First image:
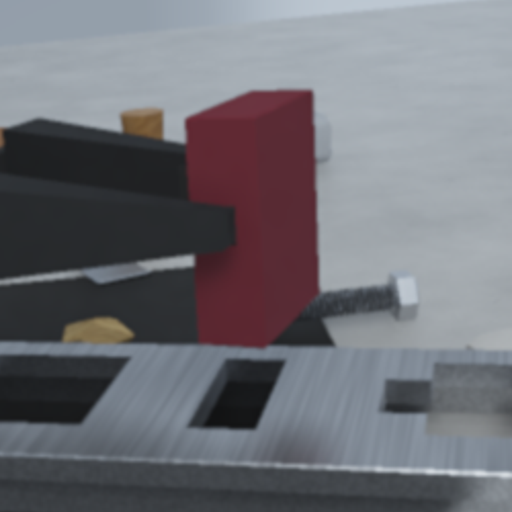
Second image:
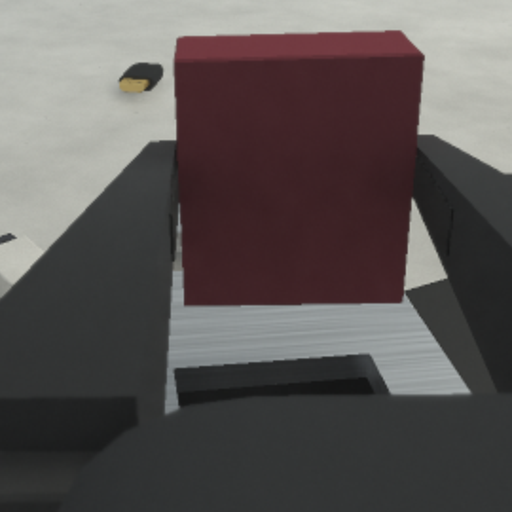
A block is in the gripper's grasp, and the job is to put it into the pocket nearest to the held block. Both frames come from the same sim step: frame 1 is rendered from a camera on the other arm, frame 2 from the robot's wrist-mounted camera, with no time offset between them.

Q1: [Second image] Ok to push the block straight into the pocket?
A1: No. Tilt the block's top 2° right, pivoting on its leading end. Turn it 8° counterclockwise, as seen from its top. Move the block 8 mm closer to the camera. Then slide it straight in.
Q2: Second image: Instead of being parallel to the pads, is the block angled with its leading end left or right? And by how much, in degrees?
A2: 0°
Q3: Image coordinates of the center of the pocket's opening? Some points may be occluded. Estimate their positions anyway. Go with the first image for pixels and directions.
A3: [239, 391]
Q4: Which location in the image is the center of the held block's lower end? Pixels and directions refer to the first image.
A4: [263, 318]
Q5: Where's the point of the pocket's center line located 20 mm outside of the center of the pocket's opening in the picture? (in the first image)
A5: [234, 322]
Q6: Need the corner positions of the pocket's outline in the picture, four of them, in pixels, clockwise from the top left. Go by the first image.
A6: [225, 358], [287, 359], [256, 430], [185, 428]
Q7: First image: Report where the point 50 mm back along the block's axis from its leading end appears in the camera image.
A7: [253, 124]
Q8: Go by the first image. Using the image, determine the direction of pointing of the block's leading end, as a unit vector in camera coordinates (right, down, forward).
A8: [0.07, 0.94, 0.32]
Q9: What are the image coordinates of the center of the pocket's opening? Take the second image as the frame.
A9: [281, 387]
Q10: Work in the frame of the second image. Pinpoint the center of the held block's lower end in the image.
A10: [288, 283]
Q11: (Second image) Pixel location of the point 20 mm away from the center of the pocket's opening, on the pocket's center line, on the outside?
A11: [286, 313]
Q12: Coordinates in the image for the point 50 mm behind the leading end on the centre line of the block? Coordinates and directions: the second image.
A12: [292, 71]
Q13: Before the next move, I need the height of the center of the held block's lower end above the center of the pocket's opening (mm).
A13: 22 mm
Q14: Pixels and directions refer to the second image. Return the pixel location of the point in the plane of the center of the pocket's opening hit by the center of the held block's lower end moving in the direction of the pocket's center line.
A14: [284, 362]
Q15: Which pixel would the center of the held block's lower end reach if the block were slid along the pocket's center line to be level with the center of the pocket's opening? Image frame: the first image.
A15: [267, 396]
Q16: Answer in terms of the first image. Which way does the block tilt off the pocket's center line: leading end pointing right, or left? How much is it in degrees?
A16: Left, 1°
